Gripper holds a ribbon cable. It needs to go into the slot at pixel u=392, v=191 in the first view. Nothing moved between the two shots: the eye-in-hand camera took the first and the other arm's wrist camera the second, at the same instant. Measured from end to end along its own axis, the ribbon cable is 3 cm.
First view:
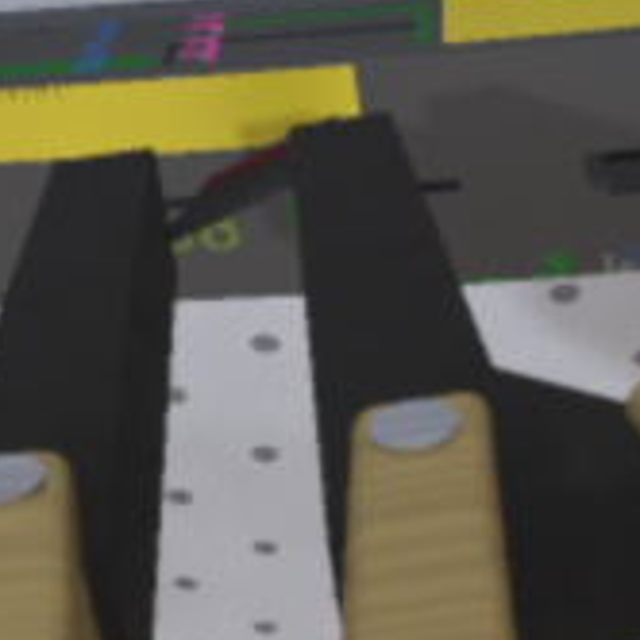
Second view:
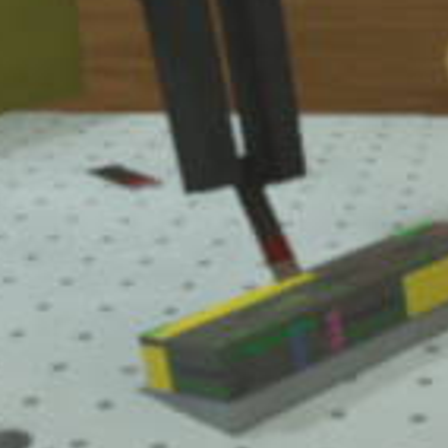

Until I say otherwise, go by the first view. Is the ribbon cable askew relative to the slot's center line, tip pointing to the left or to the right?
right
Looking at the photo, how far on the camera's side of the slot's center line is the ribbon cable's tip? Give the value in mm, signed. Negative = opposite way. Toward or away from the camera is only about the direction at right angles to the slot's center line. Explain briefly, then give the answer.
The first view: tip at (278, 143), slot at (392, 191)
The second view: tip at (289, 279), slot at (343, 273)
Let g be the gap along the axis, d the offset away from the first view's camera, and s the offset to the right in the first view
s ≈ -11.2 mm
In the first view it looks -3.7 mm out along the axis: 0.57 g + 0.82 d + 0.05 s = -3.7
In the second view it looks 0.9 mm out along the axis: 0.97 g - 0.2 d + 0.11 s = 0.9
Solving: g = 1.2 mm, d = -4.7 mm
Answer: 4.7
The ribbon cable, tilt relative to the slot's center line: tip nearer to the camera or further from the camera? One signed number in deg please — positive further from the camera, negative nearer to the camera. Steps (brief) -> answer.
Tip at (278, 143)
20 mm back along its center line: (242, 190)
If it were straight, that would be at (252, 273)
The difference has a component of 70.9 px nearer to the camera
At about 9.8 px/mm, that's 70.9 / 9.8 = 7.2 mm
Its tail end leans asin(7.2 / 20) = 21° that way, so its tip points further from the camera
Answer: 21
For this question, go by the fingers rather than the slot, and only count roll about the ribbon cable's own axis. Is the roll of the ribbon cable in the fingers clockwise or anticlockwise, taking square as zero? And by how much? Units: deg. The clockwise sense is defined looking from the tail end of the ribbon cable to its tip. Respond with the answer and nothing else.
anticlockwise, 17°
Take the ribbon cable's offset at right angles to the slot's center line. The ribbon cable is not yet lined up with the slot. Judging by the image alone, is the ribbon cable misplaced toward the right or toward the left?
Toward the left
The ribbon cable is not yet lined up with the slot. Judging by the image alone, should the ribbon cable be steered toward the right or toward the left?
Toward the right
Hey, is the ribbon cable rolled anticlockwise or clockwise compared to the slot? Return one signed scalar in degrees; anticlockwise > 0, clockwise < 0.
20
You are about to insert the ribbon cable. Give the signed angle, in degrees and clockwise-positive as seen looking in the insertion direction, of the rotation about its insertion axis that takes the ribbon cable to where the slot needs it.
+20°
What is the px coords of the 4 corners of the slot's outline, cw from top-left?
(325, 191), (458, 181), (459, 192), (327, 201)
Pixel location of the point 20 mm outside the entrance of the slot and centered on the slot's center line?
(381, 324)
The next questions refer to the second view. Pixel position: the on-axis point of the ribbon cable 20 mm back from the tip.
(252, 196)
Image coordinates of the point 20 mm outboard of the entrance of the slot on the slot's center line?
(328, 185)
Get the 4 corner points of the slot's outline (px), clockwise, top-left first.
(322, 281), (361, 265), (365, 265), (326, 281)
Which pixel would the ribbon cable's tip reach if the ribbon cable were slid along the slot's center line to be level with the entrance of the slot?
(290, 284)
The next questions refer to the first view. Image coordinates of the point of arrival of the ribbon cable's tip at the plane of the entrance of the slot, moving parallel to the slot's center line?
(279, 135)
